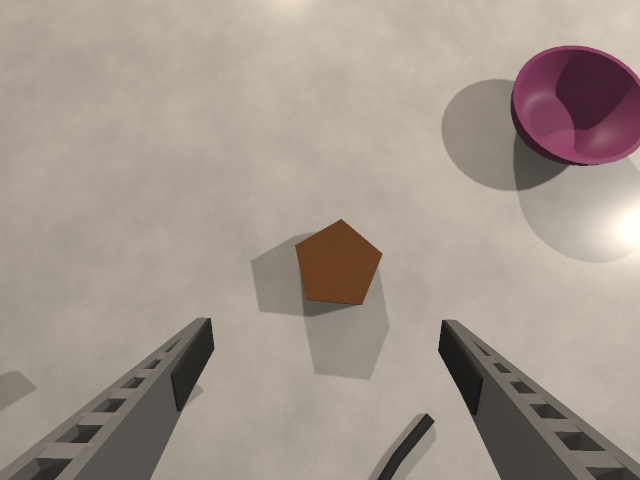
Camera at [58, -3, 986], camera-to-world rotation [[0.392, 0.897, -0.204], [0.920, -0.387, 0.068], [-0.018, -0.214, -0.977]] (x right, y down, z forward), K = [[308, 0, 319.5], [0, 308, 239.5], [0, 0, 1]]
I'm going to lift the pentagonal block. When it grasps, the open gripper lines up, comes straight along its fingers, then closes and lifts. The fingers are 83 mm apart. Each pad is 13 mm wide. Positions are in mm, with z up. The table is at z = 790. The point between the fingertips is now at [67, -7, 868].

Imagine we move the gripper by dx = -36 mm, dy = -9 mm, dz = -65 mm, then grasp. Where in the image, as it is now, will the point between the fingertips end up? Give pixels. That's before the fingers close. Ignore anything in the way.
[287, 272]

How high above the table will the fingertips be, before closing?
13 mm

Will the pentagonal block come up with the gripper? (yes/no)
no
